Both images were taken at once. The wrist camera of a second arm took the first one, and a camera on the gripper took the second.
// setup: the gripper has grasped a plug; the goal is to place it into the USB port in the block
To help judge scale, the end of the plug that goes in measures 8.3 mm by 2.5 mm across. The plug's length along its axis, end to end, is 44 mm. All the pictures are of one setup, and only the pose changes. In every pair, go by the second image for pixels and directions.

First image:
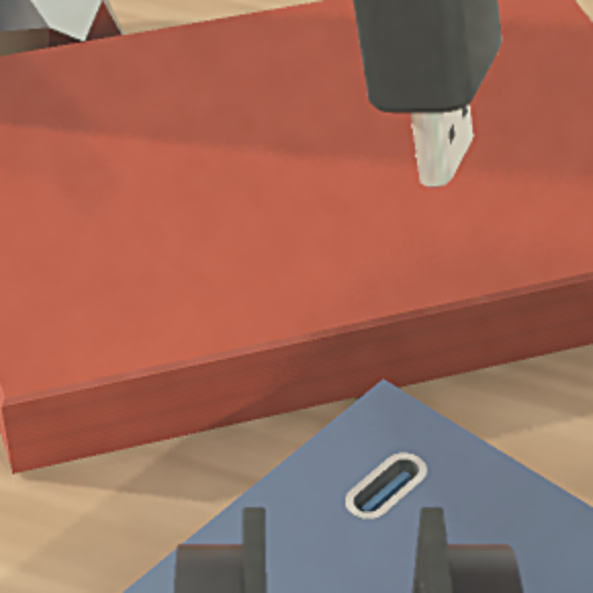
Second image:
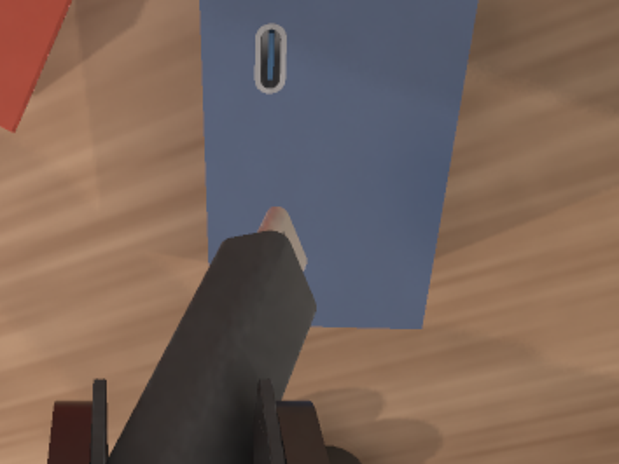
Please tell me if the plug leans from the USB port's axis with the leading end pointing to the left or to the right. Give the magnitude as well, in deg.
14° right

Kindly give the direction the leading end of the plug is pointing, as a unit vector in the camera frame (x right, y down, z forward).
[0.37, -0.69, 0.62]

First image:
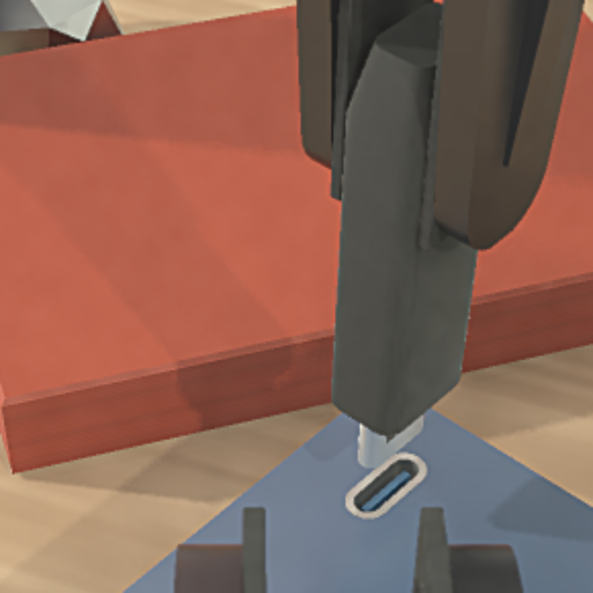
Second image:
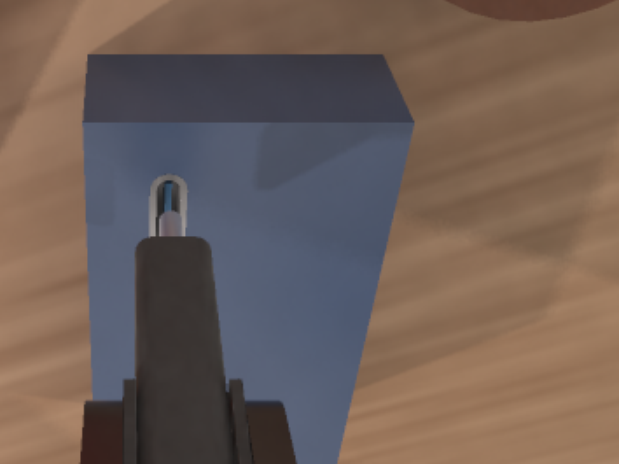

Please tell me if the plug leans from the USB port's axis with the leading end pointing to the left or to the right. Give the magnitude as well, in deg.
0°

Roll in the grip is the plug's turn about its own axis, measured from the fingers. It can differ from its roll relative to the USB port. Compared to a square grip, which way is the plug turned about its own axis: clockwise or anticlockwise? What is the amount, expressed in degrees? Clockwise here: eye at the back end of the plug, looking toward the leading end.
0°

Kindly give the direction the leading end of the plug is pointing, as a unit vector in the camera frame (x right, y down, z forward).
[0.00, -0.69, 0.72]

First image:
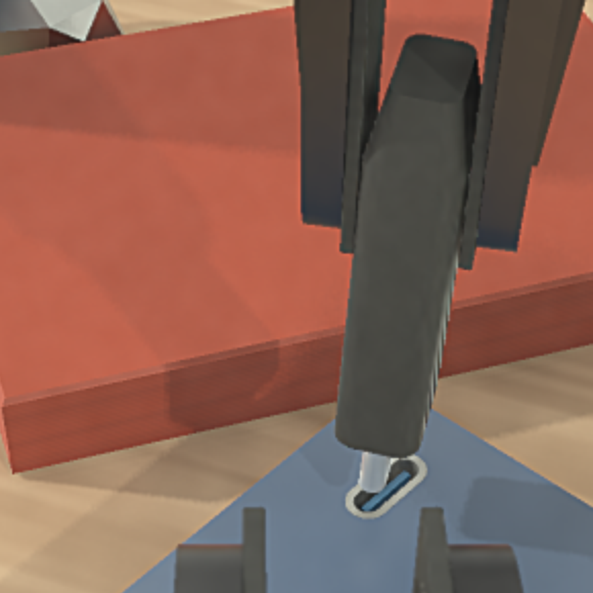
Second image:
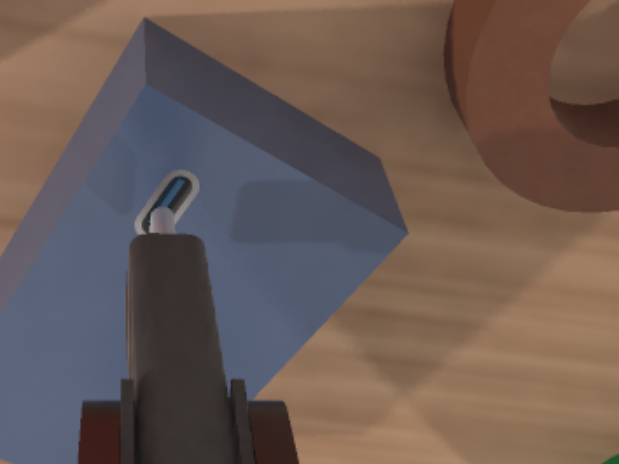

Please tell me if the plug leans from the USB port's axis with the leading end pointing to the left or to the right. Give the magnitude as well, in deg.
2° left

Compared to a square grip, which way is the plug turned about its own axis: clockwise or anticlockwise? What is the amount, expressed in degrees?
3° clockwise

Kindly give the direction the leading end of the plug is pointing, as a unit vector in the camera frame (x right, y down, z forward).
[-0.03, -0.70, 0.71]

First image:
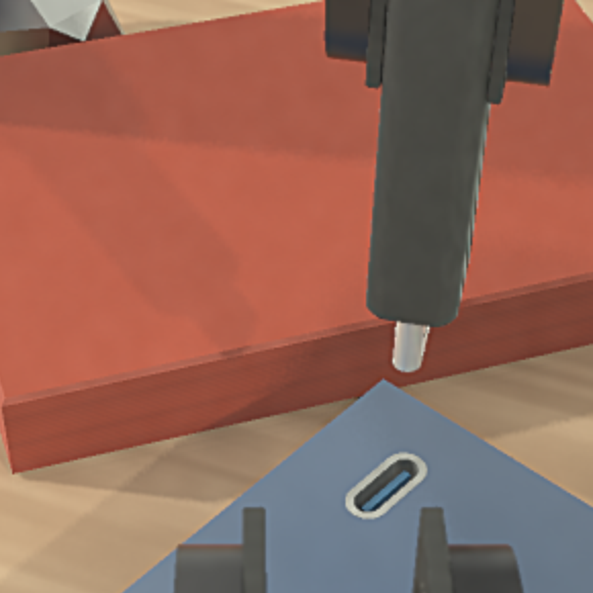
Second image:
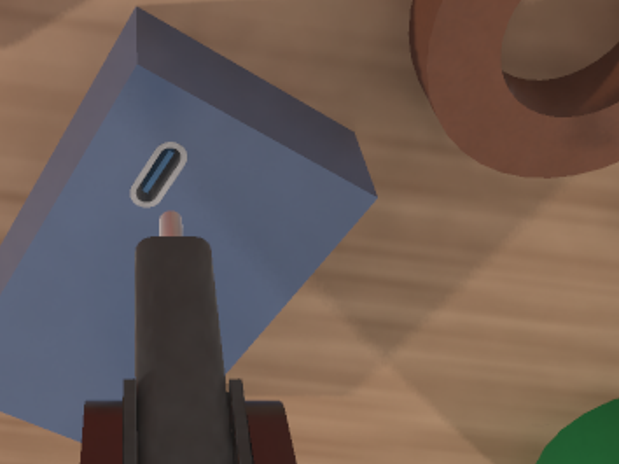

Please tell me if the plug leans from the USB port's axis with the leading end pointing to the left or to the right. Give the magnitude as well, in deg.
0°

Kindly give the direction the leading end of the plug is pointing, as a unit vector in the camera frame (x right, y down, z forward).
[0.00, -0.69, 0.72]

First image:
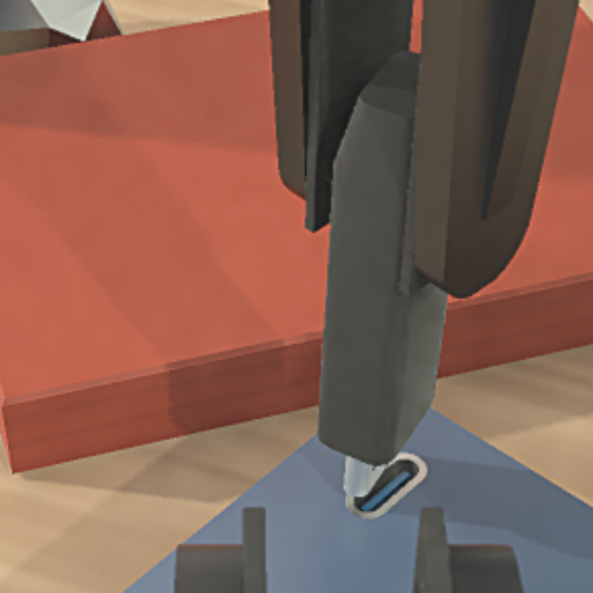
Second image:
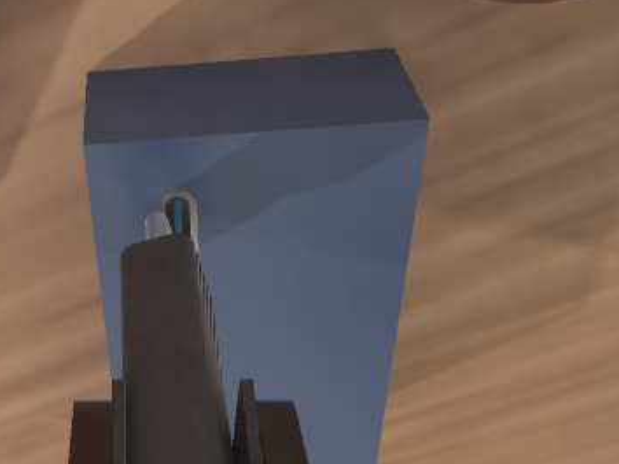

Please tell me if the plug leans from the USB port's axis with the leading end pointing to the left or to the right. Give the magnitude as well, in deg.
1° left

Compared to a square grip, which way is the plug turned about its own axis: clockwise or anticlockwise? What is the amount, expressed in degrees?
18° anticlockwise

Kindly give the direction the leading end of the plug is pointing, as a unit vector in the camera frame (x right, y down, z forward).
[-0.02, -0.69, 0.72]
